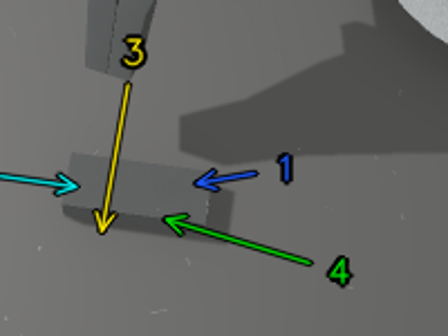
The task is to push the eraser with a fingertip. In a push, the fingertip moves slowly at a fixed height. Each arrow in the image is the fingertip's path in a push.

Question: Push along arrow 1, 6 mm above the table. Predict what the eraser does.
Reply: It slides along with almost no turn.
